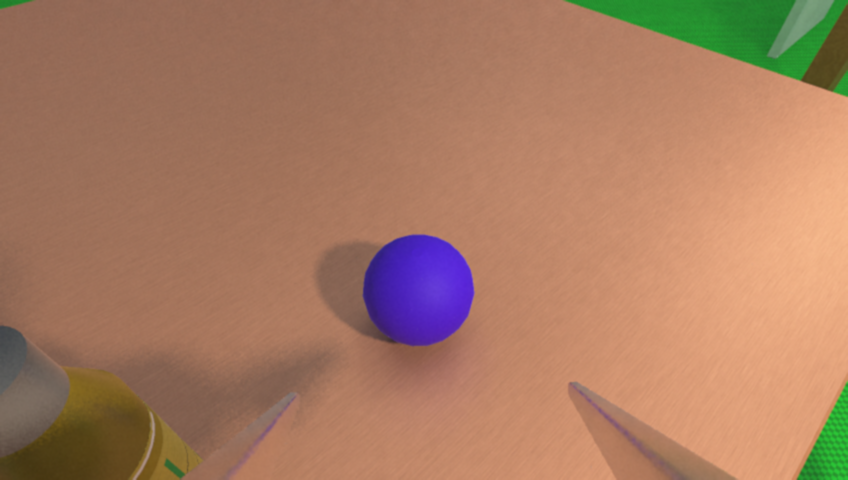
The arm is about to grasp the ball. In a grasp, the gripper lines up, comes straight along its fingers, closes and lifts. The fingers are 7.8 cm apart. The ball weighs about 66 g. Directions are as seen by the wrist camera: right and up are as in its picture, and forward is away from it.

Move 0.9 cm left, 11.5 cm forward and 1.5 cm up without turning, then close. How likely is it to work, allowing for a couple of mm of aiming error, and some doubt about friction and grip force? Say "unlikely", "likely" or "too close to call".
likely
